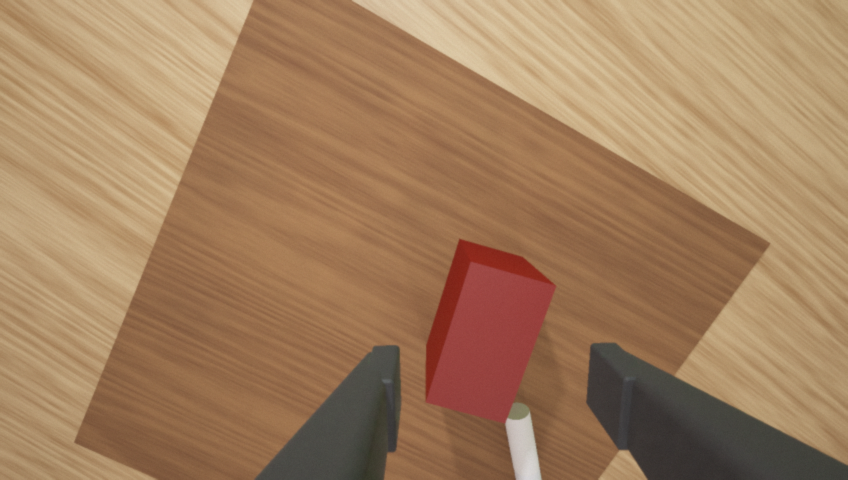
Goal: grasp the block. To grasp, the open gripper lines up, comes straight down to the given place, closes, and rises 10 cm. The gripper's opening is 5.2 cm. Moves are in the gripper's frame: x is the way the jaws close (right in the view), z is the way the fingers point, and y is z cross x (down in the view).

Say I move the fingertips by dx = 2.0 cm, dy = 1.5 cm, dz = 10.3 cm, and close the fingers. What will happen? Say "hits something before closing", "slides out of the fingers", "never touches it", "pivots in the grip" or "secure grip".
hits something before closing

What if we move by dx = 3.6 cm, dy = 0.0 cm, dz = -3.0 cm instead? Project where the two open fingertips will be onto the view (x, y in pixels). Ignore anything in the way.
(572, 459) and (841, 457)

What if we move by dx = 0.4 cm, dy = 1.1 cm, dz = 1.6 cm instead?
(417, 378) and (576, 377)
